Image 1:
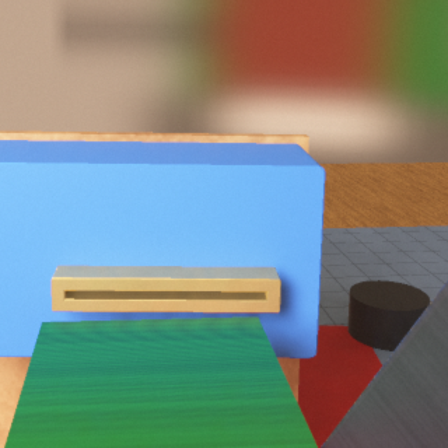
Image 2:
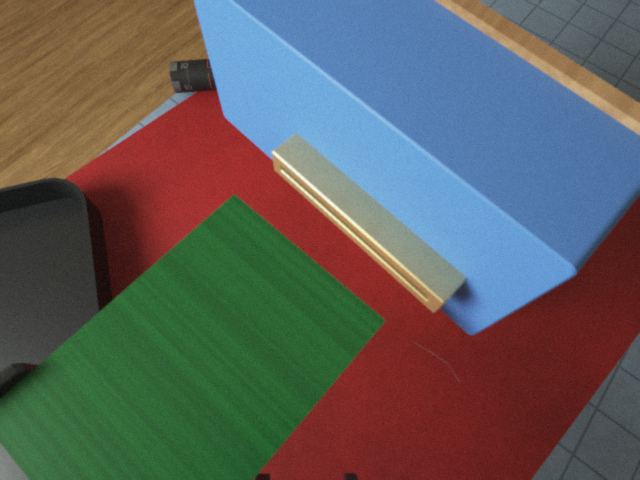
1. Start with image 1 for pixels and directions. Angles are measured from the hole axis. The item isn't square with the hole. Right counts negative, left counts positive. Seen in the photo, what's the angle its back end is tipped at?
-3°
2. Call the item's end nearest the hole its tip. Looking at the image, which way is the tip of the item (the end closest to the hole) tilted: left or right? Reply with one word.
left
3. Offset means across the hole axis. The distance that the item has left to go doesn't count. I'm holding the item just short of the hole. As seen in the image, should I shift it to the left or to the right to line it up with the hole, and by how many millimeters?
To the right, 4 mm
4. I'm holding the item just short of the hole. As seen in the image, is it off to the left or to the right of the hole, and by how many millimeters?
To the left, 4 mm
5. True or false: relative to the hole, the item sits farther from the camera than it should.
True
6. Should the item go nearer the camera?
Yes
